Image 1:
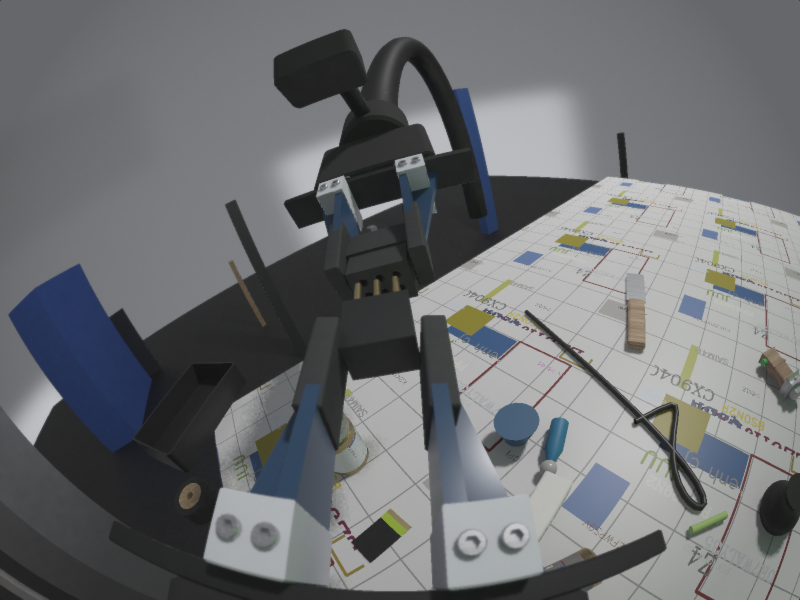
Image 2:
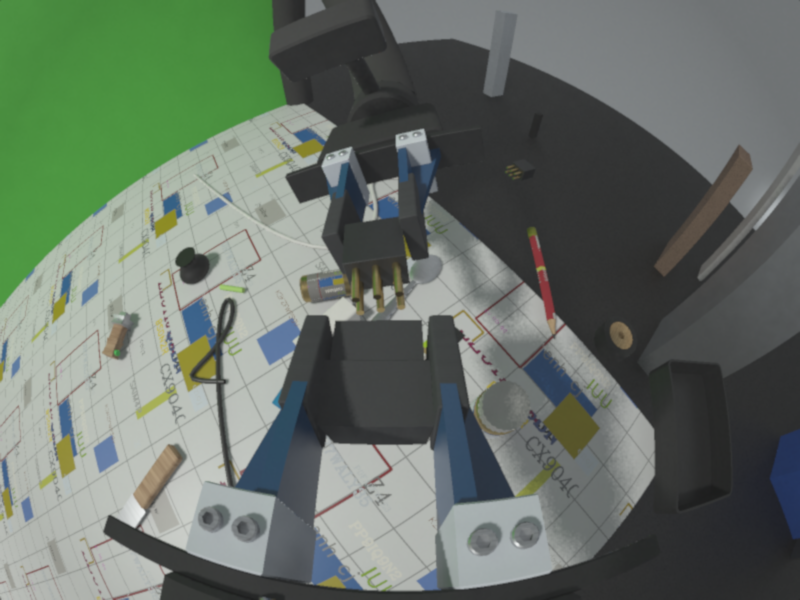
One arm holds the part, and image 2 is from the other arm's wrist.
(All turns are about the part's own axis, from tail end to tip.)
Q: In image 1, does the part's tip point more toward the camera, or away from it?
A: Away
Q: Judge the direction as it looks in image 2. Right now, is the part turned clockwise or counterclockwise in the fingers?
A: Clockwise
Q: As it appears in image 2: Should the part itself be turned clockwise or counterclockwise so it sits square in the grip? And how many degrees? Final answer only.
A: Counterclockwise, 8°
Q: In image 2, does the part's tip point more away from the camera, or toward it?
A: Toward
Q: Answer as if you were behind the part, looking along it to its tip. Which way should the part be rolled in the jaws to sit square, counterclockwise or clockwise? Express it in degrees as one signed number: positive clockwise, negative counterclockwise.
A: 8
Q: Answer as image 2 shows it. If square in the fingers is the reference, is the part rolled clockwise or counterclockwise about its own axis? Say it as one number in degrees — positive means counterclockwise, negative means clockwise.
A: -8
